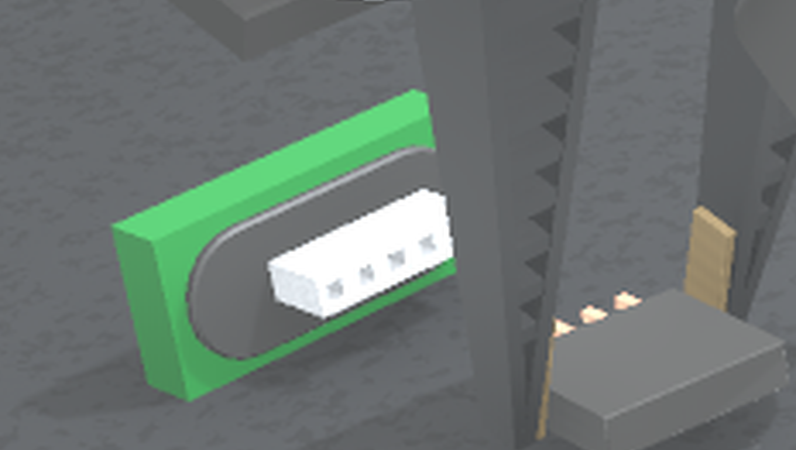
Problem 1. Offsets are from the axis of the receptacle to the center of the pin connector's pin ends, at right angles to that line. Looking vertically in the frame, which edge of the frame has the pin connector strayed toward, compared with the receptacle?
The bottom edge
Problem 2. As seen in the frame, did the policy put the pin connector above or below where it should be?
Below
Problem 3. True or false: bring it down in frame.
False
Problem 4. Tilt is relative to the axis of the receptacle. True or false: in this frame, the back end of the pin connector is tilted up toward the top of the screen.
False
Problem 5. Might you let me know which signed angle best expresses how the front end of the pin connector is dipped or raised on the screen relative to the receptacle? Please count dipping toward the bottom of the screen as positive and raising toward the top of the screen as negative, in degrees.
-4°
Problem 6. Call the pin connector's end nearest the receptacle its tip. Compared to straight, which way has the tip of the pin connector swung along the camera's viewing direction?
Away from the camera
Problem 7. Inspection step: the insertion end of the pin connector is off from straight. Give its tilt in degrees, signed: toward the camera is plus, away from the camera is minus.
-5°
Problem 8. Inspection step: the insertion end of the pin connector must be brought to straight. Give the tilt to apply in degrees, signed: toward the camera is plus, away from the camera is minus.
5°
